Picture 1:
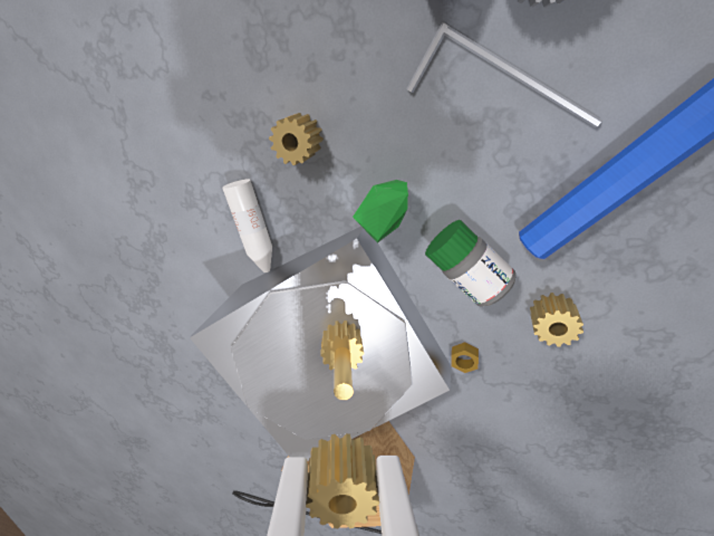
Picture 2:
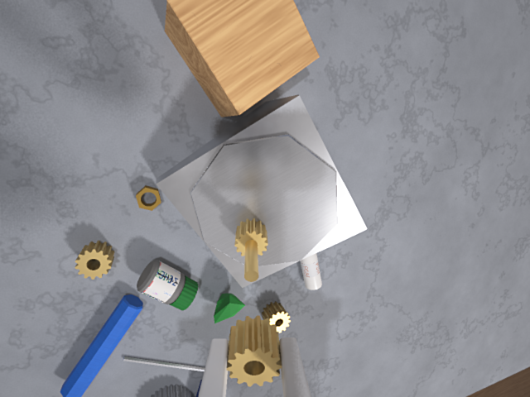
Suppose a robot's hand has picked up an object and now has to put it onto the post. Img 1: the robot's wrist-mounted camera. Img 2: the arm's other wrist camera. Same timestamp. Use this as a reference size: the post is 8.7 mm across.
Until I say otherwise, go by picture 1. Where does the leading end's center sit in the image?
[342, 458]
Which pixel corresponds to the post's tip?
[343, 391]
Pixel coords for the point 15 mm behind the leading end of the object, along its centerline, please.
[342, 497]
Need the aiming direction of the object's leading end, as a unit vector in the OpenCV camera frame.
[-0.01, -0.39, 0.92]
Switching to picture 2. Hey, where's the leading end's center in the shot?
[253, 333]
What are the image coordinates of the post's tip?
[251, 276]
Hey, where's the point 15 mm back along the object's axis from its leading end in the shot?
[254, 362]
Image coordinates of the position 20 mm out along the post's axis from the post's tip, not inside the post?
[251, 301]
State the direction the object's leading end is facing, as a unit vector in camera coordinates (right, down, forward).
[-0.01, -0.39, 0.92]
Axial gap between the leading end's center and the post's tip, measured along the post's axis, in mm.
39.0 mm
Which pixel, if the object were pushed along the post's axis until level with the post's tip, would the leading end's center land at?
[253, 277]
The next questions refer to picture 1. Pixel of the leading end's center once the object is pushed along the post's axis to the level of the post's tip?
[340, 390]
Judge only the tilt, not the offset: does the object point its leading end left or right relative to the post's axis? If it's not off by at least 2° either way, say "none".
none
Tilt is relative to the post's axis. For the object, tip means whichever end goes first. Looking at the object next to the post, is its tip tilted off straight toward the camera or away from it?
Its tip is tilted off toward the camera.
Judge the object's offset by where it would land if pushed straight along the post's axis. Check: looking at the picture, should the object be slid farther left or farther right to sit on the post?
Farther right
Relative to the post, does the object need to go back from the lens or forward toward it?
Back from the lens, 1.0 mm.
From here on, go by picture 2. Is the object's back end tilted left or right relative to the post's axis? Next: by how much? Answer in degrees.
0°
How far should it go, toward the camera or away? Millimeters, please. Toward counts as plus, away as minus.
+1.0 mm
